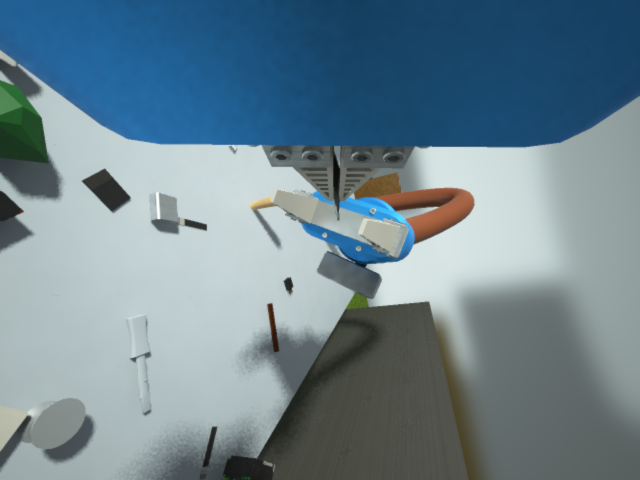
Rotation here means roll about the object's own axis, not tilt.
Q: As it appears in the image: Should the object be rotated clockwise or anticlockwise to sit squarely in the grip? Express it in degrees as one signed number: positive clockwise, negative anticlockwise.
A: 15

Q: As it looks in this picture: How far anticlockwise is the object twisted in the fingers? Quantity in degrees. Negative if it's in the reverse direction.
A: 15

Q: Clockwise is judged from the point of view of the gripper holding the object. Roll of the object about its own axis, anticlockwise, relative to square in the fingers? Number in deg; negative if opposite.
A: 15

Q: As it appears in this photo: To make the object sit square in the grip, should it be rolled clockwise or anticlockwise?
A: Clockwise
